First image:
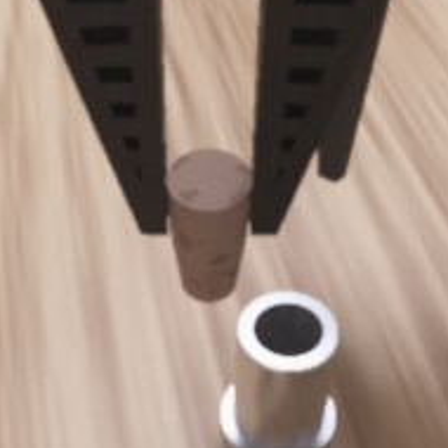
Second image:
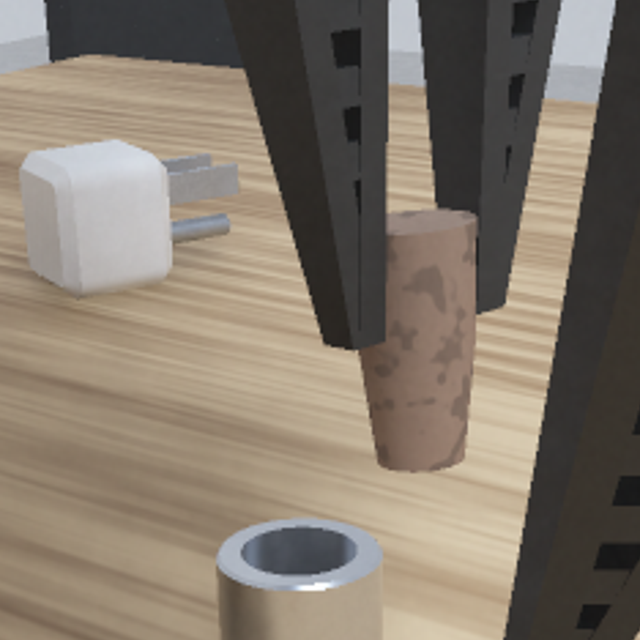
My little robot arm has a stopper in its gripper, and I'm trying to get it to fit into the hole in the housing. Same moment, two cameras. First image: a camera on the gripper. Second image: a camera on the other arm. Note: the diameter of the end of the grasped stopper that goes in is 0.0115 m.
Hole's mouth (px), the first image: (288, 329)
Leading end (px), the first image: (208, 280)
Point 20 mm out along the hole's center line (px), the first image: (298, 242)
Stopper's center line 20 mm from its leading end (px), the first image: (209, 194)
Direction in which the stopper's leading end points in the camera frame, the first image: [-0.03, 0.66, 0.75]
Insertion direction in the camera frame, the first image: [-0.03, 0.72, 0.69]
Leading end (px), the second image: (421, 458)
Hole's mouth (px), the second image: (299, 550)
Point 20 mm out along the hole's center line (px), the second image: (294, 357)
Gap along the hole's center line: 7 mm
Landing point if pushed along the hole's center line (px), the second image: (419, 525)
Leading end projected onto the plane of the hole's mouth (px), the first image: (208, 310)
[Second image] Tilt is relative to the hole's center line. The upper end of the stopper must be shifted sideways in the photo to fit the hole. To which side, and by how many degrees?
Right, 3.0°
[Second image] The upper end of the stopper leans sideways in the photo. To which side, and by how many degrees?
Left, 3.0°
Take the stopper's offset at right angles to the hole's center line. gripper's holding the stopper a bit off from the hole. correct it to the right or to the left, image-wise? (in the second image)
to the left
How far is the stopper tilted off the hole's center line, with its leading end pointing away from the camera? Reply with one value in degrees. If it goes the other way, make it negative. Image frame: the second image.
-3.9
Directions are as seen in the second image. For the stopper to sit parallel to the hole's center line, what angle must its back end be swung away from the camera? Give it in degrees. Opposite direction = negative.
-3.9
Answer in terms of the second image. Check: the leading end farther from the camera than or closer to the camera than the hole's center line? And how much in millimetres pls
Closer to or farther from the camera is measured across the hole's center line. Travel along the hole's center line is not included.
Farther, 6 mm
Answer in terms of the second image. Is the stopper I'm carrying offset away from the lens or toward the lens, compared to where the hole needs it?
It's offset away from the lens.
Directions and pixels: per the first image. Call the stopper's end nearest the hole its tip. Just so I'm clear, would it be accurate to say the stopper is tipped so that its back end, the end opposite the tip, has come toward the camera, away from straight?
Yes
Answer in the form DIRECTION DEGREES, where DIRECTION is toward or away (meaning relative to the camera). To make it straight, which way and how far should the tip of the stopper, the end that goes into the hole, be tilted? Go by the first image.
toward 4.9
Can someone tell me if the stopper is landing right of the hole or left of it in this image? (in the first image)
It's landing left of it.
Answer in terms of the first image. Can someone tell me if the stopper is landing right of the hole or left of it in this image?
It's landing left of it.
